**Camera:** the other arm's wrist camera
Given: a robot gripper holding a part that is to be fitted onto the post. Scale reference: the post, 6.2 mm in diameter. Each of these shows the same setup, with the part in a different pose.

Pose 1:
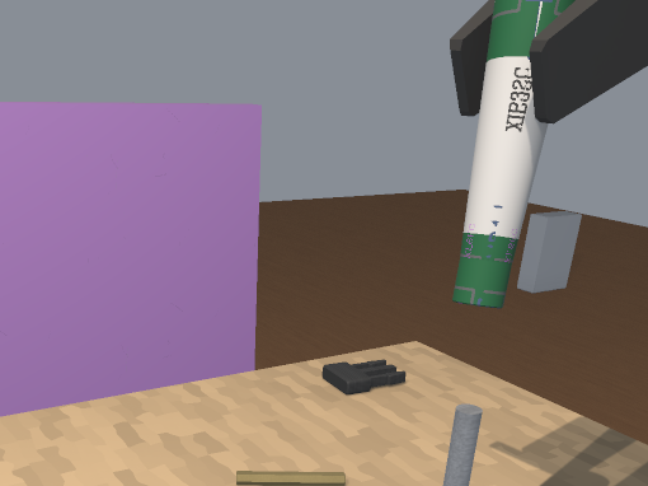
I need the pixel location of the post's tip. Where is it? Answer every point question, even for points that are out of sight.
(469, 409)

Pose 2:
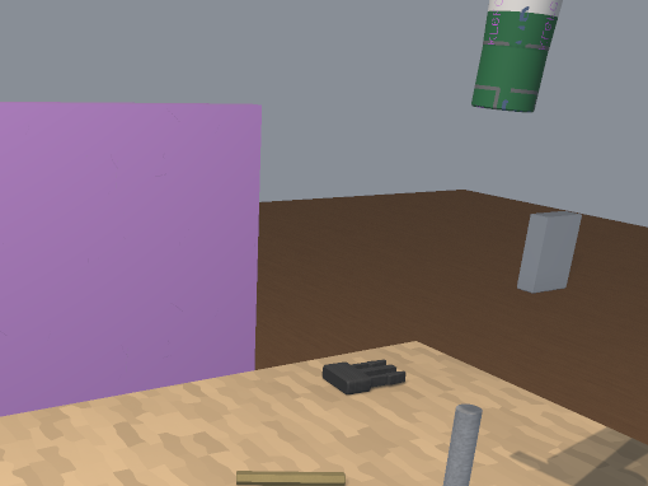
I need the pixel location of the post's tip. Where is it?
(469, 409)

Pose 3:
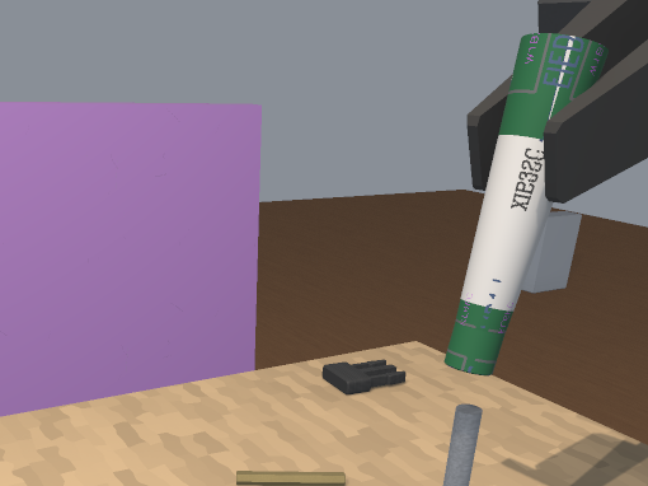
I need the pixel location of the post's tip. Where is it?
(469, 409)

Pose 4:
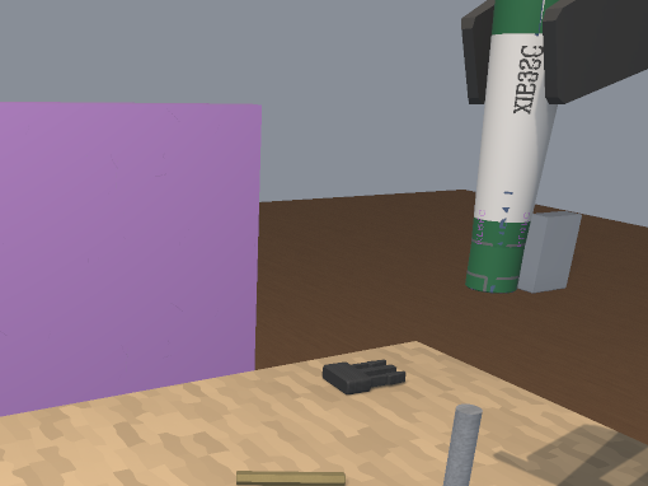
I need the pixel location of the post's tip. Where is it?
(469, 409)

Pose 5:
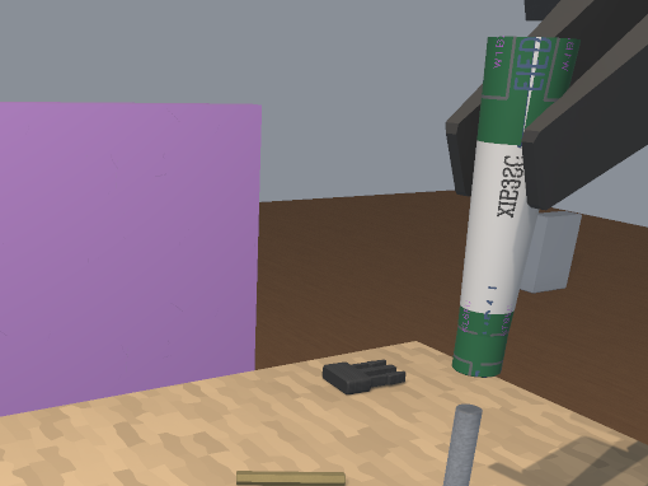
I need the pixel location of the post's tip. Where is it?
(469, 409)
